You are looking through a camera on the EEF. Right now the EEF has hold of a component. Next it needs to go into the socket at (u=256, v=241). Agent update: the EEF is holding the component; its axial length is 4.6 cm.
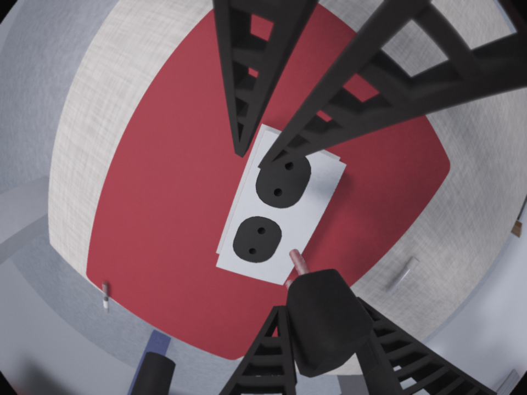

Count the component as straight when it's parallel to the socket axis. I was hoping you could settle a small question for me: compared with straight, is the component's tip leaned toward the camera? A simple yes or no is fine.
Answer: Yes
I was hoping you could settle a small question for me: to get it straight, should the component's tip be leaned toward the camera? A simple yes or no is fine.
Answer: No
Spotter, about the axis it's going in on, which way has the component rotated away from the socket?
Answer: Counterclockwise
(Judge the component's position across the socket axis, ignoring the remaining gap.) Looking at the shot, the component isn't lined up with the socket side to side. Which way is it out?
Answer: Right
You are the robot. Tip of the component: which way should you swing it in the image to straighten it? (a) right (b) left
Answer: a
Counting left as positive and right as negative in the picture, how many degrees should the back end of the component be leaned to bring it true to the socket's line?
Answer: 11°
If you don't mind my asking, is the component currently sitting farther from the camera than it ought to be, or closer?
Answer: closer
